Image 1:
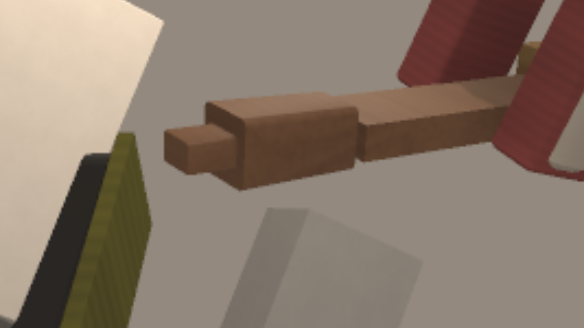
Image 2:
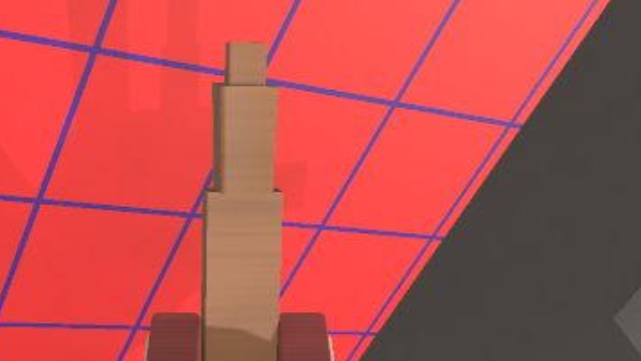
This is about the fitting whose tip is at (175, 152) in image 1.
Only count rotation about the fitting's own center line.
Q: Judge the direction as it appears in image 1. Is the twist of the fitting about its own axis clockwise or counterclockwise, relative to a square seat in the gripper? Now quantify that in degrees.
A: 11 degrees counterclockwise

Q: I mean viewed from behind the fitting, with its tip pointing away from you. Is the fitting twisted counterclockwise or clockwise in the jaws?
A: clockwise

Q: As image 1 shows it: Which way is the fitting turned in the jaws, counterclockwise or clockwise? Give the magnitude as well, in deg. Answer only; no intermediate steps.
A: 11 degrees counterclockwise
